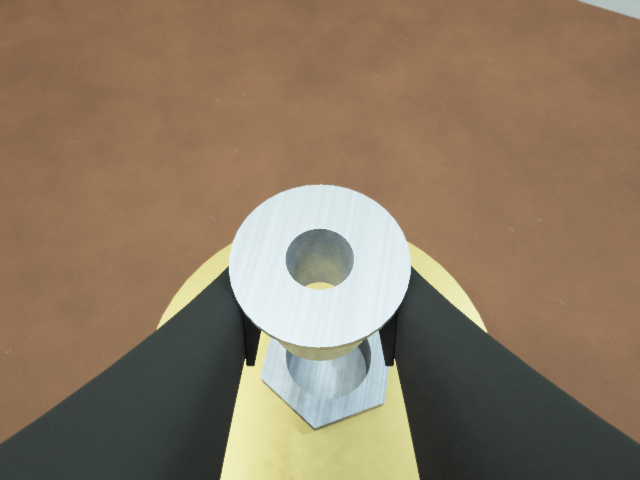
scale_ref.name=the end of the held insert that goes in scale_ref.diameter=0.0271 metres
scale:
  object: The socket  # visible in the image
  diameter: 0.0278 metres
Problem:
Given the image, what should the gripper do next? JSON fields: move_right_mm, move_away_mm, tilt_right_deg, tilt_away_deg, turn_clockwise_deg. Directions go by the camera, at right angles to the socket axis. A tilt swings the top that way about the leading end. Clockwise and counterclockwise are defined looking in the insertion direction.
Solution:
{"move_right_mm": 2.7, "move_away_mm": -0.9, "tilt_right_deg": 0, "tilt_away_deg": 0, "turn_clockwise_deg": 0}

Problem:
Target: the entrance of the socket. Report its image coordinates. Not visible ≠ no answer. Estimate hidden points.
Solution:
(328, 354)

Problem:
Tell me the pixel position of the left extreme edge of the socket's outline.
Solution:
(285, 353)

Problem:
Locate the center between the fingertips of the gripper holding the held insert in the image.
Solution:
(320, 281)

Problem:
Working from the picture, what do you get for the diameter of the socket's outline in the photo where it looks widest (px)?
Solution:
86 px

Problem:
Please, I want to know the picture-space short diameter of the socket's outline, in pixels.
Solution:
84 px

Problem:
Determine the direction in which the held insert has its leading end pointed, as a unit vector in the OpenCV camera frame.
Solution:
[0.00, 0.49, 0.87]

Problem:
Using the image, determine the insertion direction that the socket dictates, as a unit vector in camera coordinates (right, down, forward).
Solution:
[0.00, 0.49, 0.87]

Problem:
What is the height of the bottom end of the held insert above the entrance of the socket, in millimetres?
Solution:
39.0 mm

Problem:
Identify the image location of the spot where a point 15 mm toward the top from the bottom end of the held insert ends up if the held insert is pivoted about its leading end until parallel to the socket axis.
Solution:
(320, 283)

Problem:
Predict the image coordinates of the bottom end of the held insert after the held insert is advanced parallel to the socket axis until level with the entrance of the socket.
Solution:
(320, 351)
